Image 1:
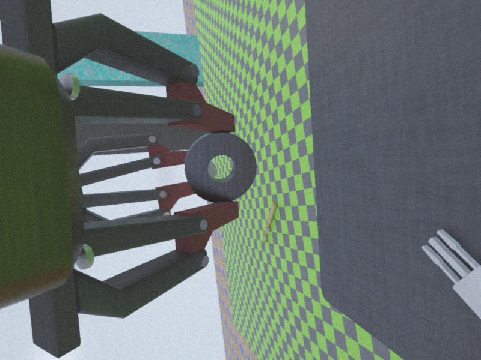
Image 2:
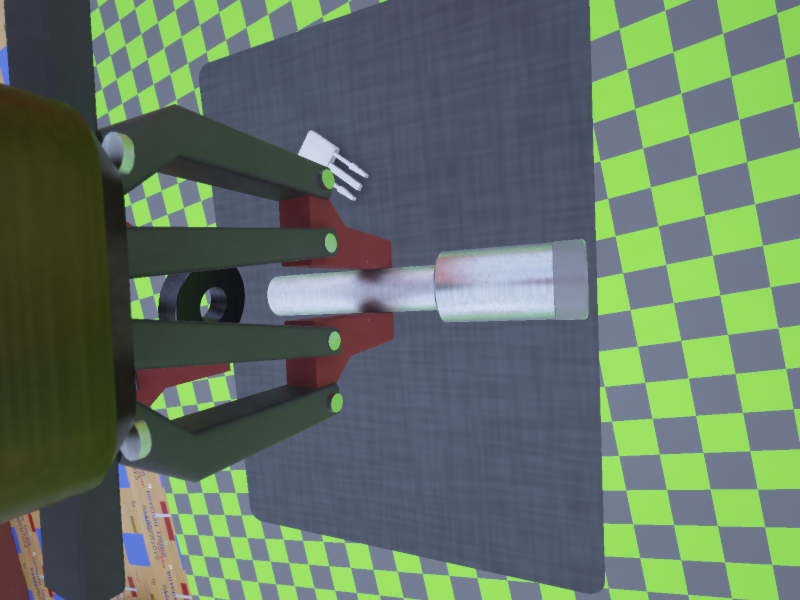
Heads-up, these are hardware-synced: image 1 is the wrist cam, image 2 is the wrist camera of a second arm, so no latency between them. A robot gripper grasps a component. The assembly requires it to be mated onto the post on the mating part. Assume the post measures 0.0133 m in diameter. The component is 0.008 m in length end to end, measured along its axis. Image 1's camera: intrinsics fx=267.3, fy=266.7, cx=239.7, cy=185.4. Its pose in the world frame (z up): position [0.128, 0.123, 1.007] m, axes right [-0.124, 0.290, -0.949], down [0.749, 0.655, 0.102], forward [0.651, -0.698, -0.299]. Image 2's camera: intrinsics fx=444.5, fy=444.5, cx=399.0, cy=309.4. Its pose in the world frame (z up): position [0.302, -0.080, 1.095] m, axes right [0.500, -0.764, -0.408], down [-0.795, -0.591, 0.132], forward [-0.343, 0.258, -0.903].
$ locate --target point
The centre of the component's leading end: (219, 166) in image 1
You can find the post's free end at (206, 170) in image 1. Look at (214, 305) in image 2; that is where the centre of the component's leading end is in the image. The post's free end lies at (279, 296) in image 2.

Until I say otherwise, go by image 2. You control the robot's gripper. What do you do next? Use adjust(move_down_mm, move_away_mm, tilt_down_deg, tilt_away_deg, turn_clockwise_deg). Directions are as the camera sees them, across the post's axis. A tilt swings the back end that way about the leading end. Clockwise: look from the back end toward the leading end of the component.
adjust(-2.0, -3.4, 12, 2, 0)
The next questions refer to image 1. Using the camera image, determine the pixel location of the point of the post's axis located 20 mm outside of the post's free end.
(210, 170)
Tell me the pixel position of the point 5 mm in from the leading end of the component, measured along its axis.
(221, 168)
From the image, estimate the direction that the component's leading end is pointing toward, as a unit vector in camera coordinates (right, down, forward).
[-0.23, -0.27, 0.94]
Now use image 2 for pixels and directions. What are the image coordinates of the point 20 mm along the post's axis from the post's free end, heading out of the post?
(232, 298)
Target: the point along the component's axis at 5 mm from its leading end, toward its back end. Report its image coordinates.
(203, 302)
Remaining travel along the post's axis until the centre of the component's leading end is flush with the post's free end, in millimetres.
31 mm
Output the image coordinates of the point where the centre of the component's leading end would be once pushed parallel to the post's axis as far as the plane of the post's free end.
(286, 301)
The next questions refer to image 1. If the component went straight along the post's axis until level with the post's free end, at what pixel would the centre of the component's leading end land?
(211, 166)
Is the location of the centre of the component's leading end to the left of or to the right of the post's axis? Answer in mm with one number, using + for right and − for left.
3
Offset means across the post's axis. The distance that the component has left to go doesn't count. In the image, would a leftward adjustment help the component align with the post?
Yes
